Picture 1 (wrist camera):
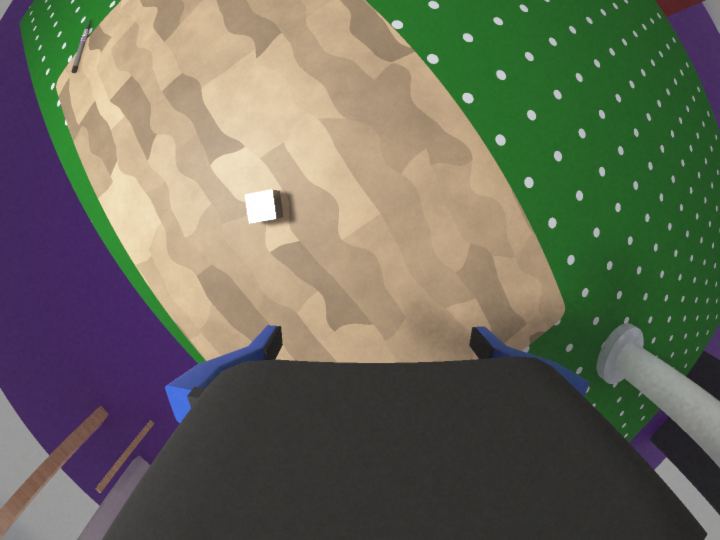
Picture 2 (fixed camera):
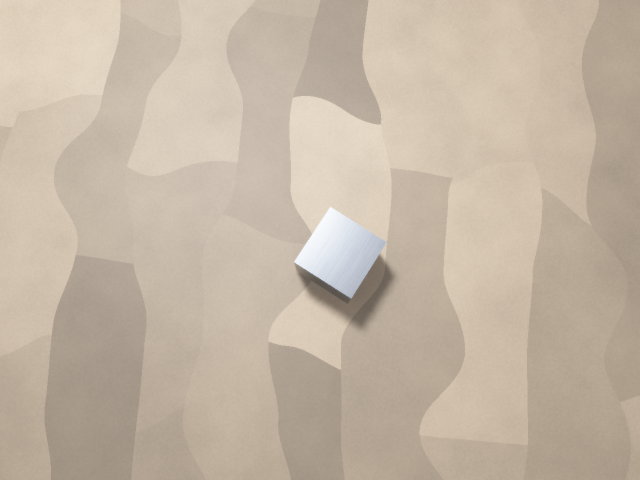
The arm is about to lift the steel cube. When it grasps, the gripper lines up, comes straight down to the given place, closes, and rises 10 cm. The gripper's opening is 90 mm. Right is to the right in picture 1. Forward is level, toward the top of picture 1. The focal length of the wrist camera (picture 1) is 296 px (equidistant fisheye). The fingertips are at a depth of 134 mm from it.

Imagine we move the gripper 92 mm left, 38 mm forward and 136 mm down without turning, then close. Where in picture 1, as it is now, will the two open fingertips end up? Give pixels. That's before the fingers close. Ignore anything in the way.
(222, 231) and (315, 229)

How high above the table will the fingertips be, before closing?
8 mm

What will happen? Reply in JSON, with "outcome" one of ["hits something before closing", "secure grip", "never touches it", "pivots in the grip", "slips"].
{"outcome": "never touches it"}
